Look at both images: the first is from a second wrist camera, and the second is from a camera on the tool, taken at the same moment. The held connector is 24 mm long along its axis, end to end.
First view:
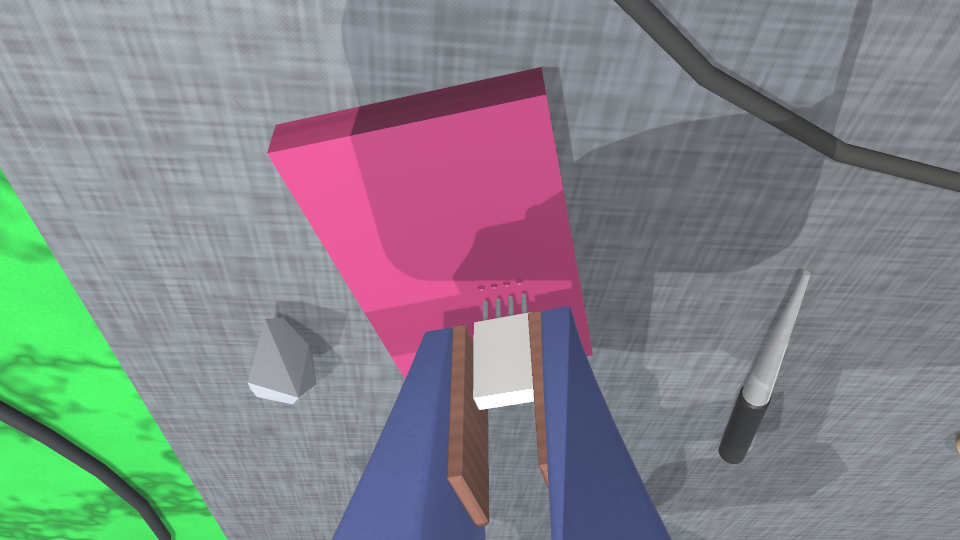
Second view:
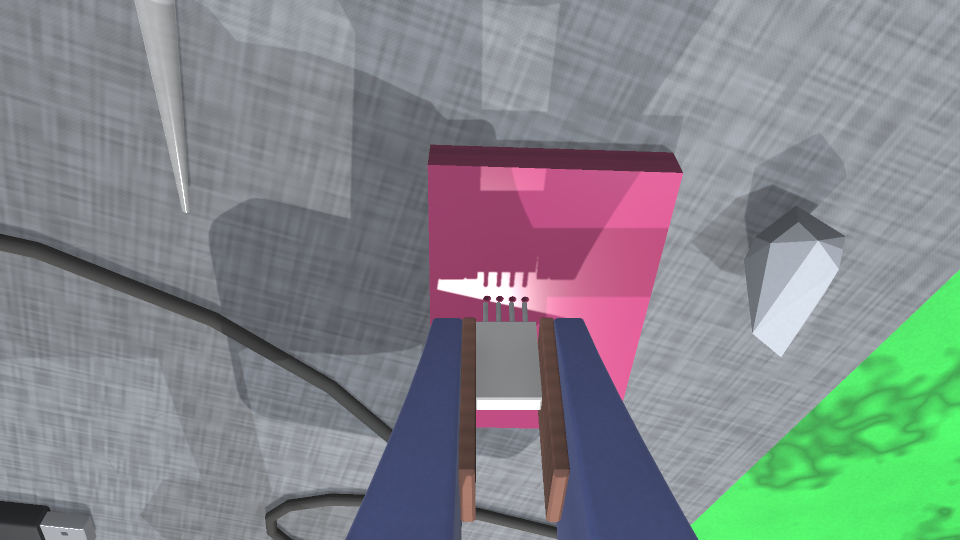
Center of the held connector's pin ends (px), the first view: (504, 298)
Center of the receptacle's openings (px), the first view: (500, 284)
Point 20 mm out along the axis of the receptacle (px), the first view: (505, 372)
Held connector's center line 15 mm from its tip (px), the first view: (506, 359)
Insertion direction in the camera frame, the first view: [-0.02, -0.75, 0.66]
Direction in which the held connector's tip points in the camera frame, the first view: [0.00, -0.69, 0.72]
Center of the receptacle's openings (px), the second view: (506, 299)
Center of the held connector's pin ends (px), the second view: (504, 303)
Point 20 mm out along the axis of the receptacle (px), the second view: (509, 373)
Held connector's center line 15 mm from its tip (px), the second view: (507, 364)
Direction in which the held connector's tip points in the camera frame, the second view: [0.00, -0.69, 0.72]
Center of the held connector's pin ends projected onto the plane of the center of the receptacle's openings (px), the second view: (504, 294)
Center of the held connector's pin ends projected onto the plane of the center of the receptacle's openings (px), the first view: (503, 288)
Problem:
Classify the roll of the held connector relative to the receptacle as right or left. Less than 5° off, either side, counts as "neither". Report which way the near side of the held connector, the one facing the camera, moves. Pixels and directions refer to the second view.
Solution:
neither
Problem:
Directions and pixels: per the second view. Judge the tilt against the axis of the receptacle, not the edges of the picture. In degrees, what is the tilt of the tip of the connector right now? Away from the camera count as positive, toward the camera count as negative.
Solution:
-5.3°
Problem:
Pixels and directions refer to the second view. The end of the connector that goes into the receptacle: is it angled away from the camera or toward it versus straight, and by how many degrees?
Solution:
Toward the camera, 5.3°
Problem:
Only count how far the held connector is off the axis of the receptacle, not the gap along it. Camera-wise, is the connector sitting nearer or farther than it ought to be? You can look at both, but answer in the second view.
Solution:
nearer
